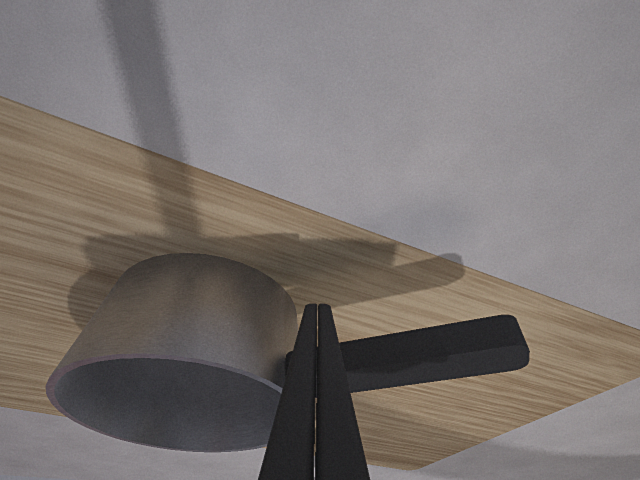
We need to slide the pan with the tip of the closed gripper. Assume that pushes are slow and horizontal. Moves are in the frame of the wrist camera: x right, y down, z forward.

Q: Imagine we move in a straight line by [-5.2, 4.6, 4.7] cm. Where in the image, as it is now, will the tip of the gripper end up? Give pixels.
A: [215, 381]

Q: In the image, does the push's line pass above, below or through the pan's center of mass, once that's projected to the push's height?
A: Through it

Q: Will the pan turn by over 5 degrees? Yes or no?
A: No

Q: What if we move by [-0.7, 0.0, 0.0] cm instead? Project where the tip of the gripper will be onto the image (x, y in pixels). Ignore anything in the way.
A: [300, 306]

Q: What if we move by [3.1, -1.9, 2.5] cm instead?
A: [388, 253]

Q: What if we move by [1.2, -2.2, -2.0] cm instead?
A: [354, 249]

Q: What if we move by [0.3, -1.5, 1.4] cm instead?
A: [324, 265]
